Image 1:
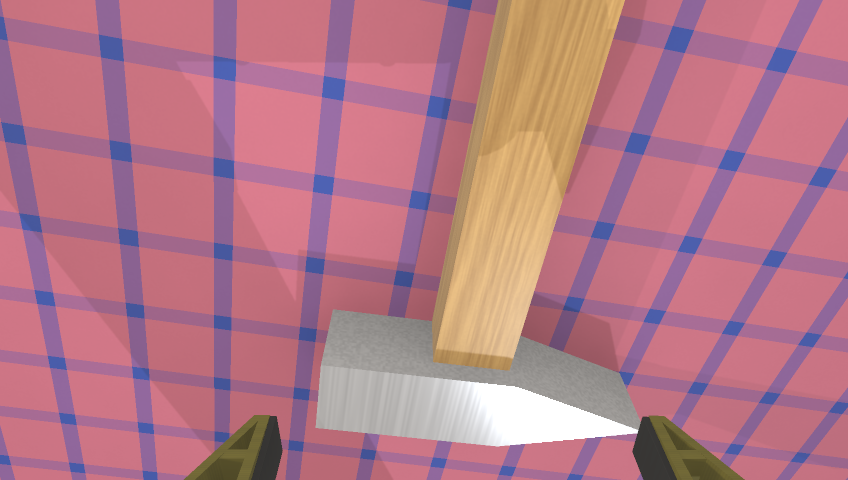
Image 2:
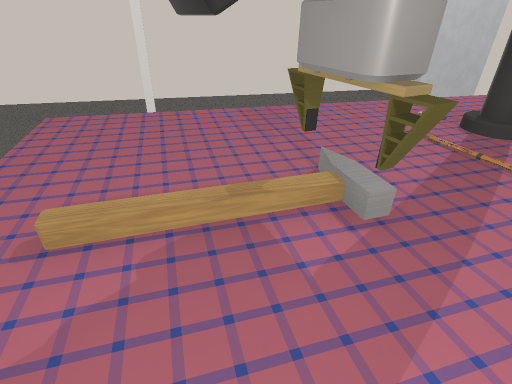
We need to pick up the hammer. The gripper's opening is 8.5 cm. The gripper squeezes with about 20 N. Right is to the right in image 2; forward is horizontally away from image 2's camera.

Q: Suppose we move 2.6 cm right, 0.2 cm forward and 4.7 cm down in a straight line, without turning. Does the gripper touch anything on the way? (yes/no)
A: yes
